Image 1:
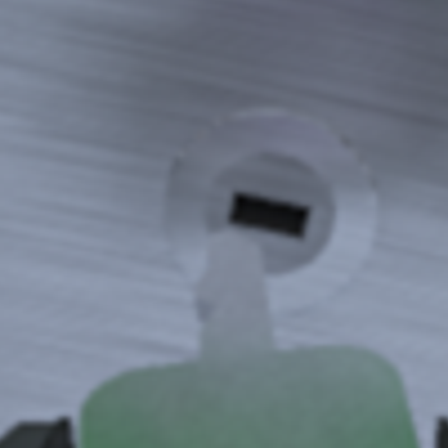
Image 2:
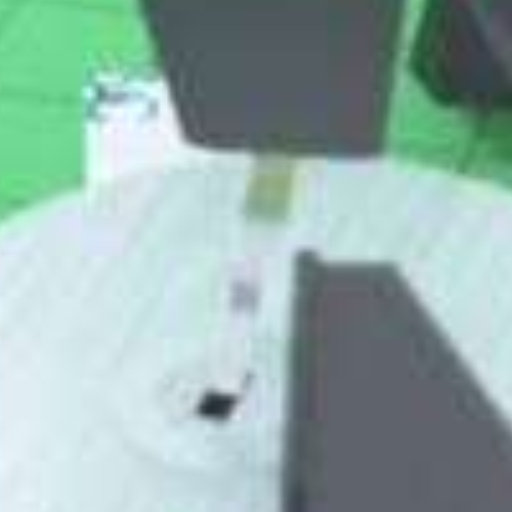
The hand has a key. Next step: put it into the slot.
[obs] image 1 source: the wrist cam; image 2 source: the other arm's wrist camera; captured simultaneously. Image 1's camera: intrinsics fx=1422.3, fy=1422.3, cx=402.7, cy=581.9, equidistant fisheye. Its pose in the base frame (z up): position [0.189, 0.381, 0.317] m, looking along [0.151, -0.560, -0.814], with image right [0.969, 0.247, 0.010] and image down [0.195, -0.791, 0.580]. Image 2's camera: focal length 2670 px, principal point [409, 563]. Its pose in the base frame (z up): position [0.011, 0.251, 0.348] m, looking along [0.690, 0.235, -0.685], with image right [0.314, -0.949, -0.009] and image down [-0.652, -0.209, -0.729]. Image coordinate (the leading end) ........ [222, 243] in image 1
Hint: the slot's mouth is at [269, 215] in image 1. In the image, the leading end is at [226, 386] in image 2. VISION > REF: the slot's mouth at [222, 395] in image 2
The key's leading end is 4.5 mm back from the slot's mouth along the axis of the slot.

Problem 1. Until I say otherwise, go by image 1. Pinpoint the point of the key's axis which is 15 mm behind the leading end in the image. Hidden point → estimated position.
[233, 338]
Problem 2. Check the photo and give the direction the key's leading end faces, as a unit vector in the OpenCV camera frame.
[-0.16, -0.73, 0.67]
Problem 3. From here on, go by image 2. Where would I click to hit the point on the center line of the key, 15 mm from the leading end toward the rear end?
[254, 244]
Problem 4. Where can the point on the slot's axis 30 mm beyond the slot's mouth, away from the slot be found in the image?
[203, 127]
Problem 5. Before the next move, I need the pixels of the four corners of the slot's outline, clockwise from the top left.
[220, 367], [254, 374], [225, 423], [190, 416]
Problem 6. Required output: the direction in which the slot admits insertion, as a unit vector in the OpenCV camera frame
[0.01, 0.73, 0.68]
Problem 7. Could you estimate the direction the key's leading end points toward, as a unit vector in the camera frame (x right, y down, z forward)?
[-0.20, 0.80, 0.57]
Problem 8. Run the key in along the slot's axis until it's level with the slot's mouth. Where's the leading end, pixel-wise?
[229, 424]
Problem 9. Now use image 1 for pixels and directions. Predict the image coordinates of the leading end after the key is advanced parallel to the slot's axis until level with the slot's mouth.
[227, 226]
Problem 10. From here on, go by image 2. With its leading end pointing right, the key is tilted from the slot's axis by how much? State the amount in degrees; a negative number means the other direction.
-13
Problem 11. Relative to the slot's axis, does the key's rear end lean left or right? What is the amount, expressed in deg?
13 degrees right
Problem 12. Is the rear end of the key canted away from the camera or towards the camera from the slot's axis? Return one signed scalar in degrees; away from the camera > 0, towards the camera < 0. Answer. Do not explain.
7
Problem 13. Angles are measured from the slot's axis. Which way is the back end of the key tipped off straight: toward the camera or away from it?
The back end is tipped away from the camera.
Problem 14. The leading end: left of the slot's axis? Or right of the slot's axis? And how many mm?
0.4 mm right
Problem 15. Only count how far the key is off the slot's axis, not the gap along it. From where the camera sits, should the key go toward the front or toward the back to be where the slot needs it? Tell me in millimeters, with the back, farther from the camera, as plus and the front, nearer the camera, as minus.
+4.3 mm
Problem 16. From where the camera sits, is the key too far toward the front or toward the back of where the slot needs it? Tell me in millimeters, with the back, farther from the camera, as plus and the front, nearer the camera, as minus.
-4.3 mm
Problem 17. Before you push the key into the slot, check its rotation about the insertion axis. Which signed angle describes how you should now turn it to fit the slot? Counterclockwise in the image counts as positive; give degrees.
-16°
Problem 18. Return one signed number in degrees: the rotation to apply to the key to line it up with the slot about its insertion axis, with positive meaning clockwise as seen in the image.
16
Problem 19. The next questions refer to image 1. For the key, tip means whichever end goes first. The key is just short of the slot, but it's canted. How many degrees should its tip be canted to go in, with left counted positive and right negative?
-11°
